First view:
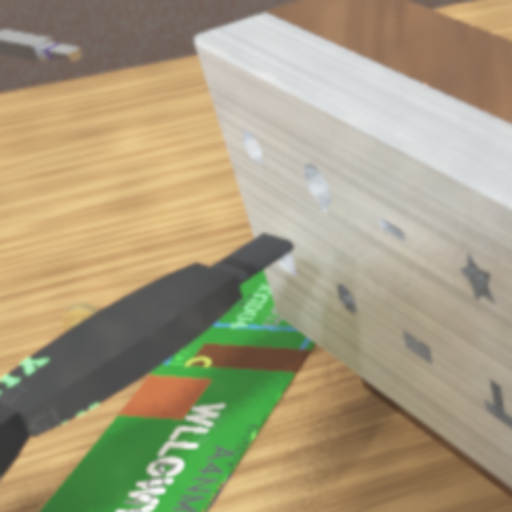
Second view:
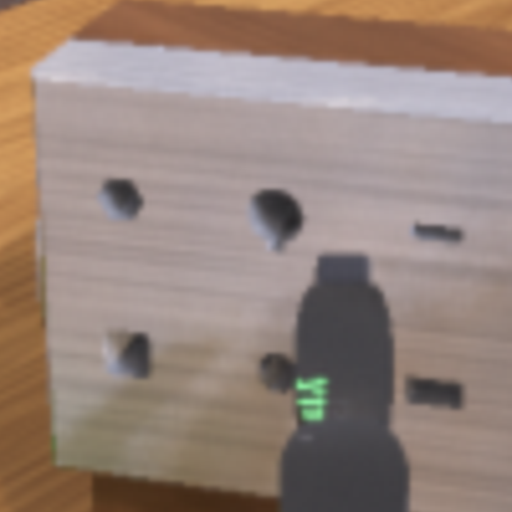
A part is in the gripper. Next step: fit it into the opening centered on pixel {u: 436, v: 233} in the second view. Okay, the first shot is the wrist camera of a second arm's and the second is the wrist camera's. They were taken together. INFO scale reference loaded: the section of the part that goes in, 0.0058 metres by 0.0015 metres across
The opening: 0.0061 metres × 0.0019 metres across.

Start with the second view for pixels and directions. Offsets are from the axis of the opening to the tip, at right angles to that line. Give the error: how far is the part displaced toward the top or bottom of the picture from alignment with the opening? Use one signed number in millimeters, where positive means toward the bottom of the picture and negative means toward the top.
-1.2 mm

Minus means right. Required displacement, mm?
-7.0 mm

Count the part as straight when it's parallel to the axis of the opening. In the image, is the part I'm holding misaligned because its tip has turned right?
No

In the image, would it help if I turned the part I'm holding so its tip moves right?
Yes
